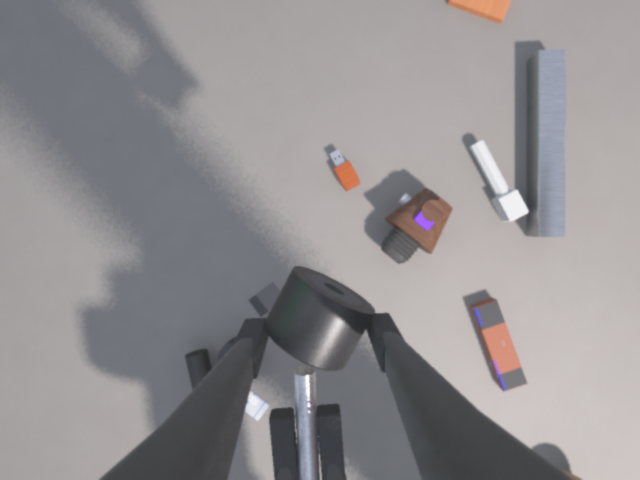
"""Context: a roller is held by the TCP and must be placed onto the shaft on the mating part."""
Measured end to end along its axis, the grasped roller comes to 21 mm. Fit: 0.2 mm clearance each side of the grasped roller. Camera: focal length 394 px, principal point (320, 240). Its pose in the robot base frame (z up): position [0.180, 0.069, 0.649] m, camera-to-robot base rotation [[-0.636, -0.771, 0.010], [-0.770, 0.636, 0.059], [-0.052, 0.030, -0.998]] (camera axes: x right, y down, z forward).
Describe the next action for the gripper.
Tilt the roller's tail end 30 degrees to the left and 3 degrees away from the viewer, pivoting on its leading end. Move the roller 1.7 mm toward the viewer. Then guide it straight on.

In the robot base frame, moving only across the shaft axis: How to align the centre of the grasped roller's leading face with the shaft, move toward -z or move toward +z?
+z

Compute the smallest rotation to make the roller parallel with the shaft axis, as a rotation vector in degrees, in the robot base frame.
[-2, 1, 30]

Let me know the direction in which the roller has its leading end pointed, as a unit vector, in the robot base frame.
[-0.38, 0.92, -0.06]
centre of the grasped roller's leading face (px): (304, 343)
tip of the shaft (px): (304, 370)
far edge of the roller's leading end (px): (304, 327)
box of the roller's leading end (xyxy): [263, 318, 344, 372]
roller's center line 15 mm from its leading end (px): (325, 304)
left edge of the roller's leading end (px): (263, 324)
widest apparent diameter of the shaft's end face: 22 px
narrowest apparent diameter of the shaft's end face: 10 px
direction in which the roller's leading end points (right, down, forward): [-0.46, 0.88, 0.11]
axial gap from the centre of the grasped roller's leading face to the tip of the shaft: 8.4 mm
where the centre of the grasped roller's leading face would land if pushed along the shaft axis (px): (305, 368)
